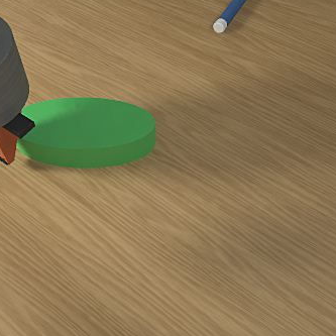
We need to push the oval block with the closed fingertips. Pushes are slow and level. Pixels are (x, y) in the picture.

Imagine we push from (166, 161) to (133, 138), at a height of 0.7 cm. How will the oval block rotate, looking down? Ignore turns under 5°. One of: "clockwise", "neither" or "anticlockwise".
anticlockwise
